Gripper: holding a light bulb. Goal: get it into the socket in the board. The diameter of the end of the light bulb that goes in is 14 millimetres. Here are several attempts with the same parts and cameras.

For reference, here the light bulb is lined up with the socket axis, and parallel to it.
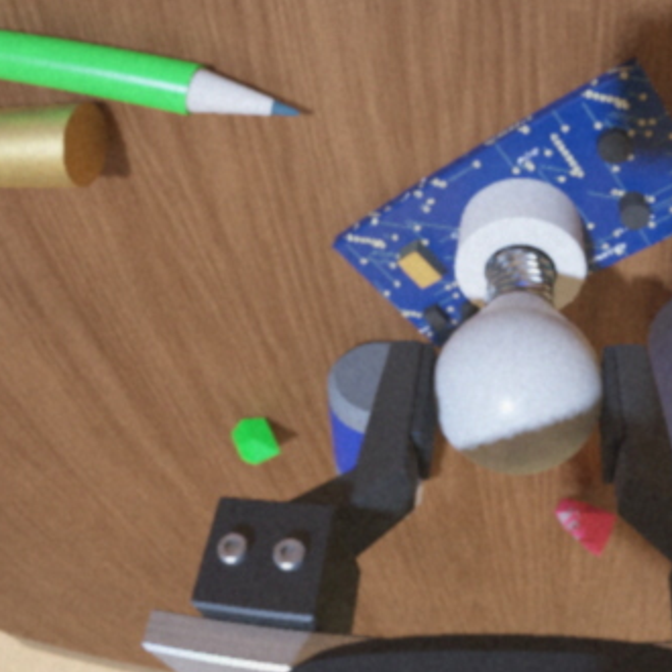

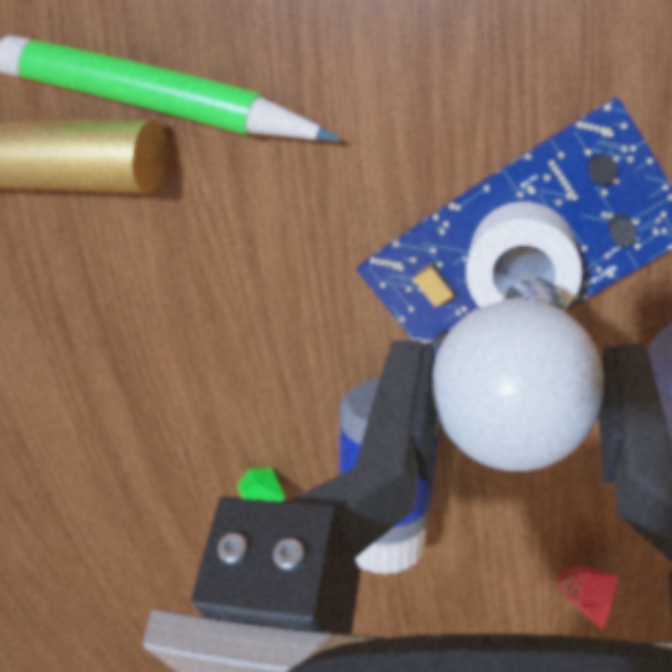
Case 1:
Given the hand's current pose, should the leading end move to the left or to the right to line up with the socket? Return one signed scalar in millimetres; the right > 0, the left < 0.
-2.2

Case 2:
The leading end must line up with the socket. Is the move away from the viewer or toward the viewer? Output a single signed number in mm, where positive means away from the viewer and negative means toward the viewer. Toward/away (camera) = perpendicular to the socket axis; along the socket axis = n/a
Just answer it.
-0.4
